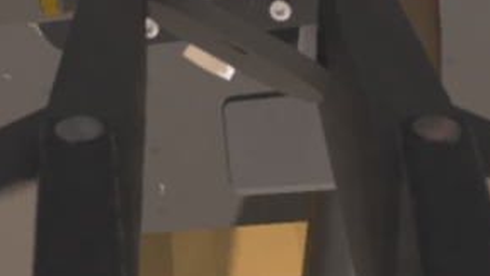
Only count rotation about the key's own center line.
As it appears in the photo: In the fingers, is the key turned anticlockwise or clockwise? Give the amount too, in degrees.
Clockwise, 29°
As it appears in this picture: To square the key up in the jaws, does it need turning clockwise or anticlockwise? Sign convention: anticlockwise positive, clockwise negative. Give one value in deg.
29
